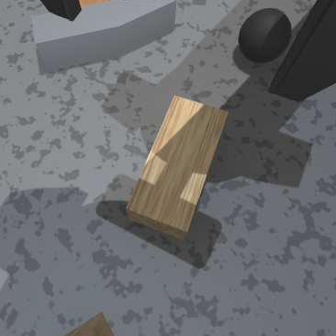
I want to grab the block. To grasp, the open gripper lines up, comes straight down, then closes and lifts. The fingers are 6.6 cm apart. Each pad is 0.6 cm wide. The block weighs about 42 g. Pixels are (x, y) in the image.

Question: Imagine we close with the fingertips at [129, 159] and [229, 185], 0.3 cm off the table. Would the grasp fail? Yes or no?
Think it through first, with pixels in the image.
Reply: Way in: clear.
The fingers overlap it by 2.3 cm from their tips.
Width at the pads: 3.4 cm
Once gripped, the pads press on it about 5° from head-on.
Weight: about 42 g
Center of mass: [178, 166], 0.0 cm horizontally from the middle of where it's gripped
The pads can hold that.
Answer: No
